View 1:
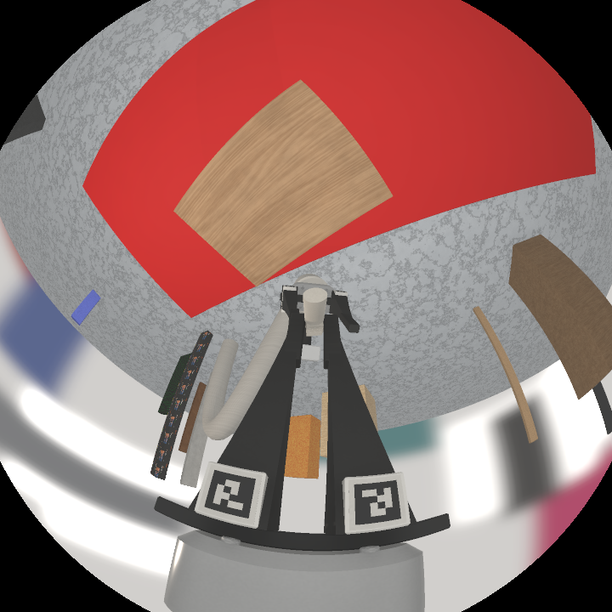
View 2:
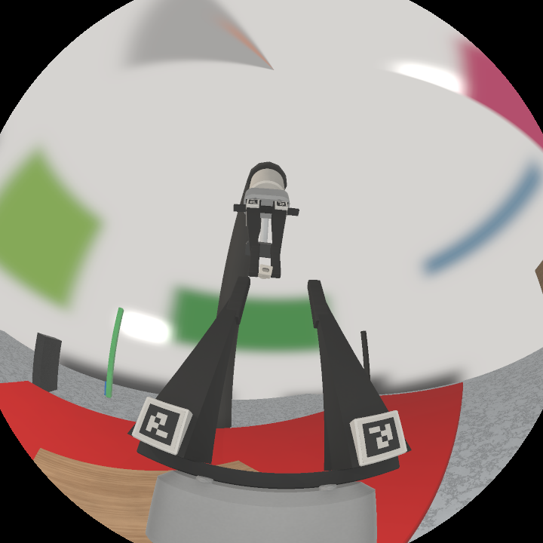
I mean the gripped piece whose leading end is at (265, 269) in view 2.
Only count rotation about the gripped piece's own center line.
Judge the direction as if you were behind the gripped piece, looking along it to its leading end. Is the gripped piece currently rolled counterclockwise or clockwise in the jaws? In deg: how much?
8° counterclockwise
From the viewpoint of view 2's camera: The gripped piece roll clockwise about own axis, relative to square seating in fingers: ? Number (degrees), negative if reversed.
8
